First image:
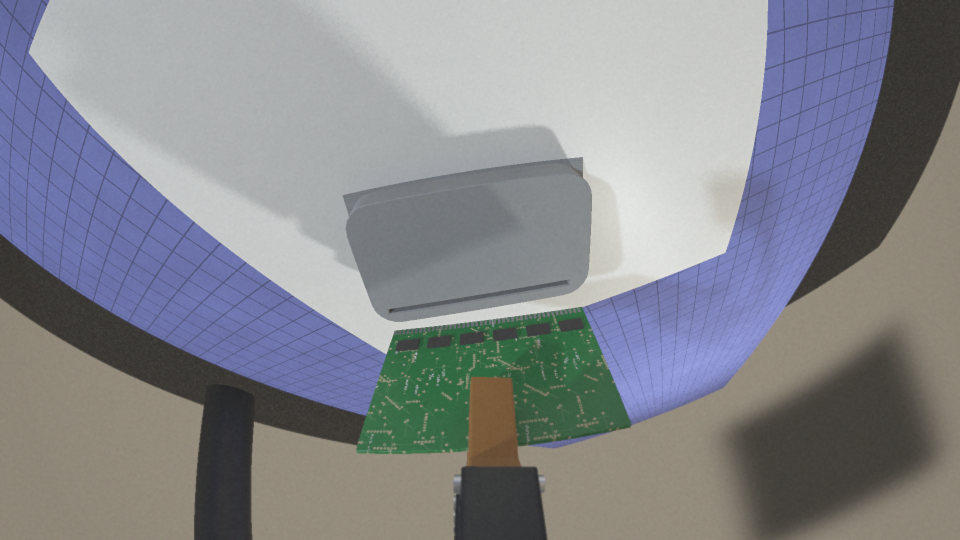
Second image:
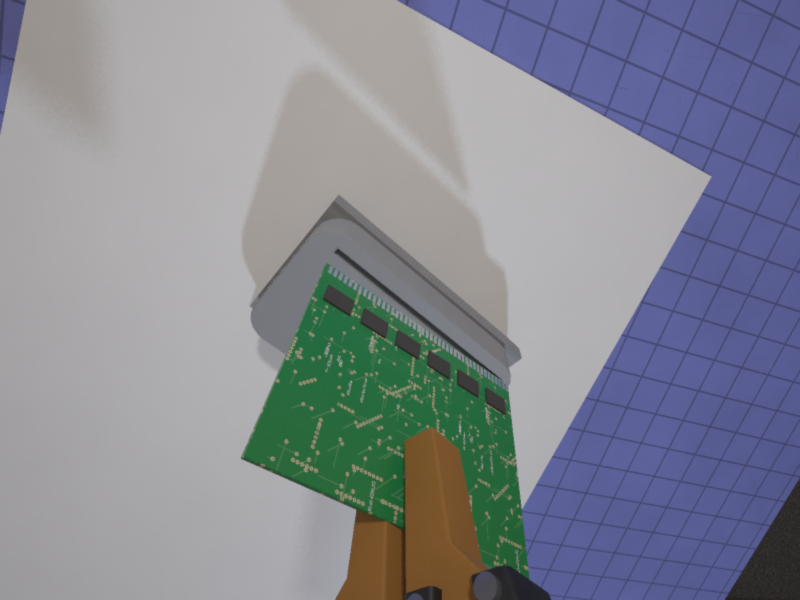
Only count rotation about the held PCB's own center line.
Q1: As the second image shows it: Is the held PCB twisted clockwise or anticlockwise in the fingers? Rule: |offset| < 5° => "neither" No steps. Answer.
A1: anticlockwise
